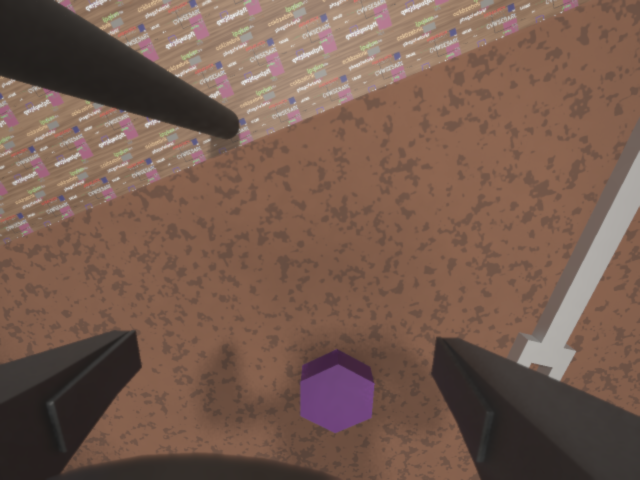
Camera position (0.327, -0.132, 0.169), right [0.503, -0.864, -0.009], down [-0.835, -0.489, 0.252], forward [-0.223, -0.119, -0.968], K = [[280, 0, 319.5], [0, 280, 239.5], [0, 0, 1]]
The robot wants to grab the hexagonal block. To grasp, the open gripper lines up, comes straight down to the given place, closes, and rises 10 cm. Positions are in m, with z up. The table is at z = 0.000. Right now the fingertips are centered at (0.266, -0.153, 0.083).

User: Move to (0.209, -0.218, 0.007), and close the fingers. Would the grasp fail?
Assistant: No

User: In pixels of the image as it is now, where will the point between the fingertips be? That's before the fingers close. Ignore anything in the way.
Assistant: (342, 384)

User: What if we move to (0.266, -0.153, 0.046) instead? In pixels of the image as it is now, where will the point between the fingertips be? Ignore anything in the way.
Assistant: (295, 302)

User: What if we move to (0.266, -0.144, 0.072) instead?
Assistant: (270, 324)

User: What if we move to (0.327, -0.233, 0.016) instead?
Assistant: (474, 259)
